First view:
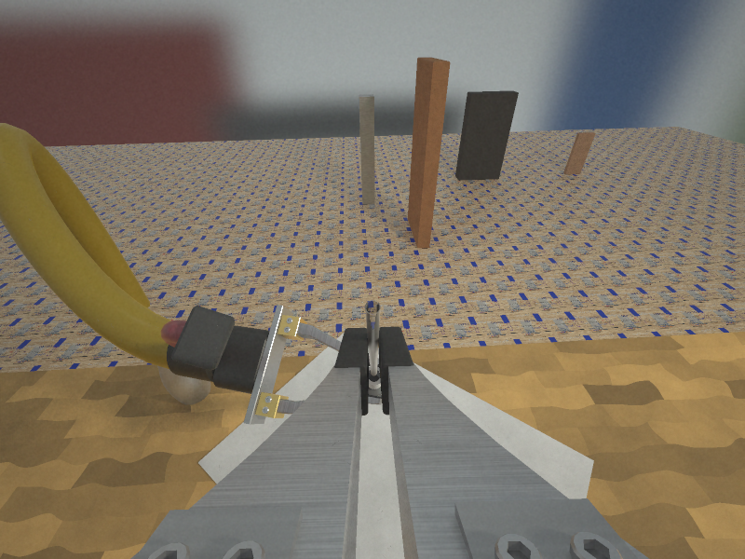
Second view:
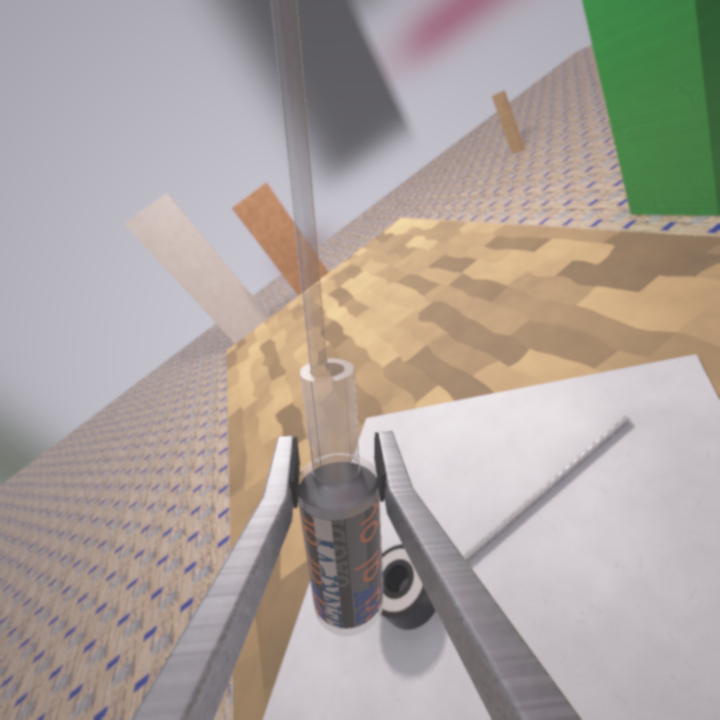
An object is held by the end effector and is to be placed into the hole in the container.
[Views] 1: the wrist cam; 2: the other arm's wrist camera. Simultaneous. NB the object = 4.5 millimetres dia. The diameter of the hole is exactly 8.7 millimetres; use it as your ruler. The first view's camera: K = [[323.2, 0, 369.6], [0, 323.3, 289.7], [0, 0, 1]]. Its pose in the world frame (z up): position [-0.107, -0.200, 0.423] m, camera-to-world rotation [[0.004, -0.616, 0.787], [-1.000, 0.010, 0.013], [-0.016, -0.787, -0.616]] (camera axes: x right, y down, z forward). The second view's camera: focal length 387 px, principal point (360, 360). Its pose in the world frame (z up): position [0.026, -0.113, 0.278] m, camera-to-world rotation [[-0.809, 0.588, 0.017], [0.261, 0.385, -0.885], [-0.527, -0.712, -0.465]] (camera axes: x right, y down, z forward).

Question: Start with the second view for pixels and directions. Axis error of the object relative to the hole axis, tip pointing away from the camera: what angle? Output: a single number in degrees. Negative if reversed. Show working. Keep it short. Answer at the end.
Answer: Tip at (319, 370)
50 mm back along its center line: (297, 138)
If it were straight, that would be at (295, 138)
The difference has a component of 0.1 px farther from the camera
At about 0.61 px/mm, that's 0.1 / 0.61 = 0.2 mm
Its rear end leans asin(0.2 / 50) = 0° that way
Answer: 0
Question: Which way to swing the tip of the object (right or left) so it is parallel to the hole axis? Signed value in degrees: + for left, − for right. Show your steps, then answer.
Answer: Tip at (319, 370)
50 mm back along its center line: (297, 138)
If it were straight, that would be at (295, 138)
The difference has a component of 1.8 px right
At about 5.19 px/mm, that's 1.8 / 5.19 = 0.3 mm
Its rear end leans asin(0.3 / 50) = 0° that way
Answer: 0
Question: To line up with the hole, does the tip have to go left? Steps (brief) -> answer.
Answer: Tip at (319, 370), hole at (327, 369)
Gap along the axis ≈ 0.2 mm
Pushed straight in, it lands at (319, 371)
Its miss has a component of 7.9 px left
Scale that way ≈ 4.05 px/mm
Offset = 7.9 / 4.05 = 2.0 mm
Answer: no
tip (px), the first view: (373, 372)
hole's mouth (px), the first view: (374, 375)
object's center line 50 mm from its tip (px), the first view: (373, 361)
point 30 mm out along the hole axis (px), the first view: (373, 369)
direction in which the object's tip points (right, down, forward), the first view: [0.01, 0.37, 0.93]
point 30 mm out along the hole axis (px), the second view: (315, 245)
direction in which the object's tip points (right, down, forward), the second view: [0.04, 0.91, 0.41]
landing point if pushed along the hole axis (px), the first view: (373, 372)
